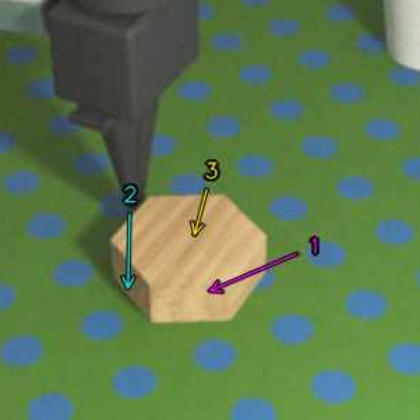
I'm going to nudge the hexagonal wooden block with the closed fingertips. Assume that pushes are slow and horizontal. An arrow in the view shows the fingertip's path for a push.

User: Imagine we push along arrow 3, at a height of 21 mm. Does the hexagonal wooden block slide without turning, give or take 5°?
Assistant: Yes
